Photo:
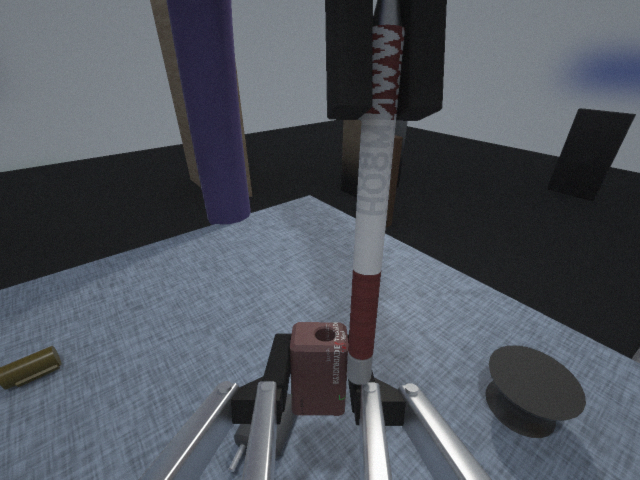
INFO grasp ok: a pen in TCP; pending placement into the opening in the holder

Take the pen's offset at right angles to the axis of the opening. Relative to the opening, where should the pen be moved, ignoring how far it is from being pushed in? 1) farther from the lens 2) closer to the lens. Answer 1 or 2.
1

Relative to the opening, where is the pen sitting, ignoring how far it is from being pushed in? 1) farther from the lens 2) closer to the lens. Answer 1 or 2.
2

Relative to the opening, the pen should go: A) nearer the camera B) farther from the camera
B

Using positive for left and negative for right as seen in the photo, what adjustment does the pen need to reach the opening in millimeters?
+14 mm

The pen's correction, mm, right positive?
-14 mm

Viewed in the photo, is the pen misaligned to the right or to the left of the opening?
Right
